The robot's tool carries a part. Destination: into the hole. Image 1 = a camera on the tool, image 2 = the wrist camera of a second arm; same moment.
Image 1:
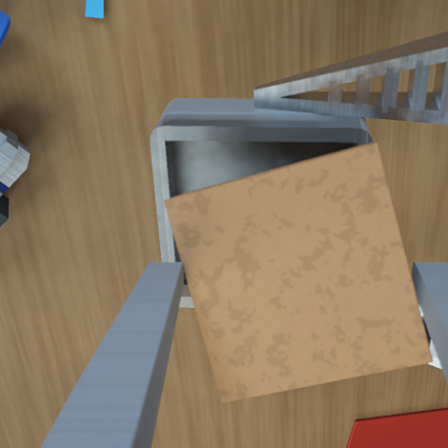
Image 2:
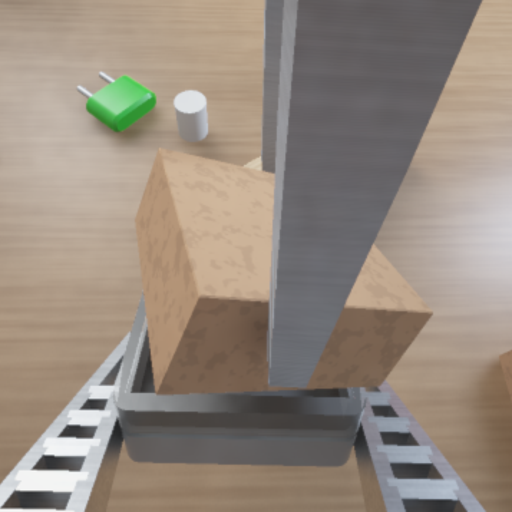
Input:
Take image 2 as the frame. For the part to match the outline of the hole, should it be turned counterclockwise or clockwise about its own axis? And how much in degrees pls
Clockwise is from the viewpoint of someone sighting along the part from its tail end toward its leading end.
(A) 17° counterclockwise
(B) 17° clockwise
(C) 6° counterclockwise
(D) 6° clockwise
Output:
B

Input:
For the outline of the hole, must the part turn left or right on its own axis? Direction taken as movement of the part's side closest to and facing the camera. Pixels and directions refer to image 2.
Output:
left

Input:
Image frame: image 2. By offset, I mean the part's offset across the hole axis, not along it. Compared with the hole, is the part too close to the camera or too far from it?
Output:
Too close

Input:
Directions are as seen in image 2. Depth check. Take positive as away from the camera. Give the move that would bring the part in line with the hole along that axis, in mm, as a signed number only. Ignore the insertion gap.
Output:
+12

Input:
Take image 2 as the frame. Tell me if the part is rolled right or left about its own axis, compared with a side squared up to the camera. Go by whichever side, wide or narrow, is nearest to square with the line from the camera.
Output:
right

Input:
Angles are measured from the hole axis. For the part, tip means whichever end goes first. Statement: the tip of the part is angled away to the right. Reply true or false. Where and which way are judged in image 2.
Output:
false

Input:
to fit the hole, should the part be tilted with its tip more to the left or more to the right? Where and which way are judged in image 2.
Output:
right

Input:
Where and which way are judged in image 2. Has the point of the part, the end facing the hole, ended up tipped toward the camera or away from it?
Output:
Toward the camera

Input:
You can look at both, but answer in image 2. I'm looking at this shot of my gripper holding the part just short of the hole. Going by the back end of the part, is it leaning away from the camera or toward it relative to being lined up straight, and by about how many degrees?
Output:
Away from the camera, 9°

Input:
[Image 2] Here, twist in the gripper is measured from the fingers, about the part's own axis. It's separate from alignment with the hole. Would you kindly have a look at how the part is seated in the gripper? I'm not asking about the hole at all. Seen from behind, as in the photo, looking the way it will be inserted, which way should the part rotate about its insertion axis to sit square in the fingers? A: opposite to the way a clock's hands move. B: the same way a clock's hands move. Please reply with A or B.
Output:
B

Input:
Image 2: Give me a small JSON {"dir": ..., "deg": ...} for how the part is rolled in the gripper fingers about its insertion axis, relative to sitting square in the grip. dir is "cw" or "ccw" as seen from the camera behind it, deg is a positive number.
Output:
{"dir": "ccw", "deg": 15}
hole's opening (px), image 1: [261, 225]
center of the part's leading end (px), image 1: [305, 259]
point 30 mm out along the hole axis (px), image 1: [256, 289]
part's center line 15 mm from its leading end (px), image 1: [298, 273]
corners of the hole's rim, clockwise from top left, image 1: [164, 140], [357, 142], [345, 299], [178, 296]
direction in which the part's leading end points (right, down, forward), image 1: [0.17, -0.14, 0.98]
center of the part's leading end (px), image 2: [244, 295]
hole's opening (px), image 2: [242, 306]
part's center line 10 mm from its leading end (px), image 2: [261, 261]
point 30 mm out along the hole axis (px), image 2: [244, 220]
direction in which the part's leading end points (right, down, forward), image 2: [-0.37, 0.86, 0.36]
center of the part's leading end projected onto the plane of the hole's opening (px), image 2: [243, 344]
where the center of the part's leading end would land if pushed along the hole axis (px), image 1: [304, 224]

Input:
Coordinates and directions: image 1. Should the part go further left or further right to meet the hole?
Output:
left

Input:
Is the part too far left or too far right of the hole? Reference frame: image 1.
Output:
right
